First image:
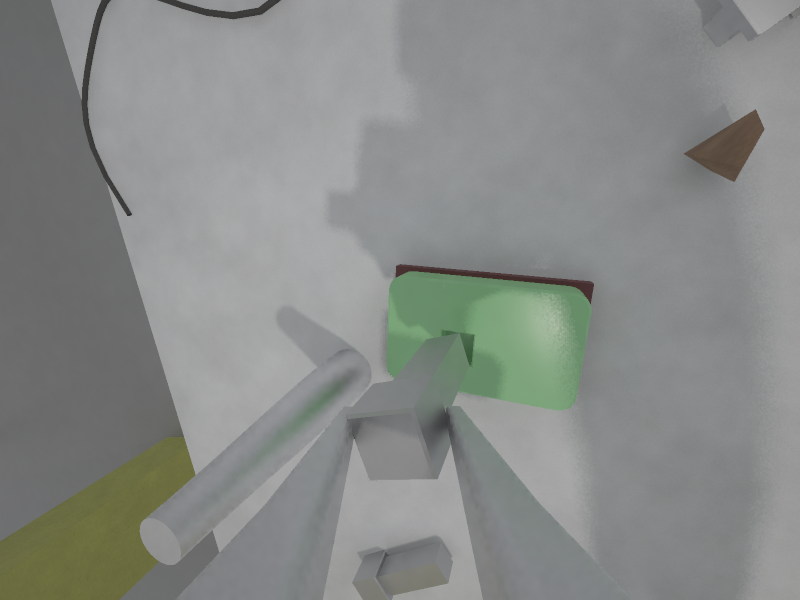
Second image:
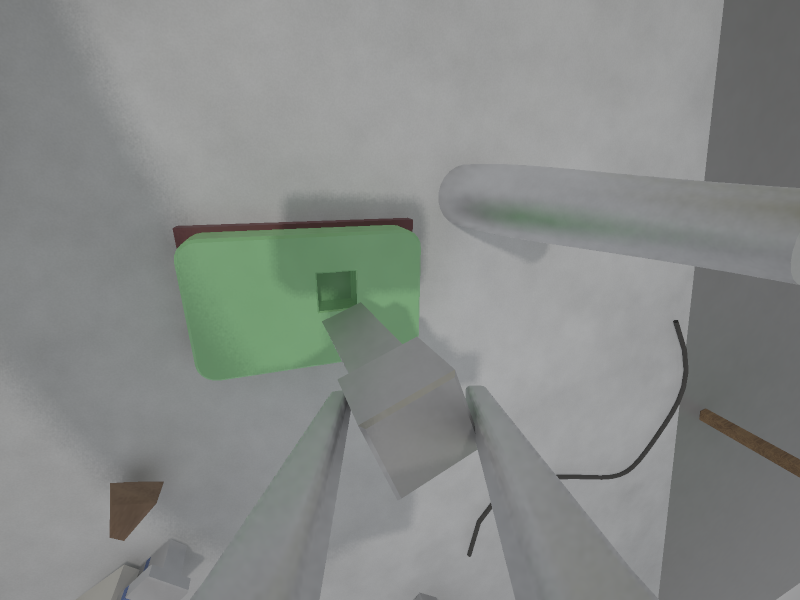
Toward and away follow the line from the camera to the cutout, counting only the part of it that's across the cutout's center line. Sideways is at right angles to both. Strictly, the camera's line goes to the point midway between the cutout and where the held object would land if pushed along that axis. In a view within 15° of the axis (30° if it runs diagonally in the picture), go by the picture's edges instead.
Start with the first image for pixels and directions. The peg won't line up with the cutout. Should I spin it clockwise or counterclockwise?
Spin it 21° clockwise.
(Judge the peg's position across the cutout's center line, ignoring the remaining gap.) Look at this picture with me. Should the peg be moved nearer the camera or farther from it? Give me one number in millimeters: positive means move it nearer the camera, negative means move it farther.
-7 mm
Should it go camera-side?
No.
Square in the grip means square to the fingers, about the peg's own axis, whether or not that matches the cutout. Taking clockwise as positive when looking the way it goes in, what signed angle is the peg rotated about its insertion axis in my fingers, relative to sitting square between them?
-19°
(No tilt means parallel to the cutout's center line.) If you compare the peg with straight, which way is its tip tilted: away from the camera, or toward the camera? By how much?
Toward the camera, 4 degrees
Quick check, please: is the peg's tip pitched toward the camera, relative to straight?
Yes
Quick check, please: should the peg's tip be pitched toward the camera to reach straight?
No
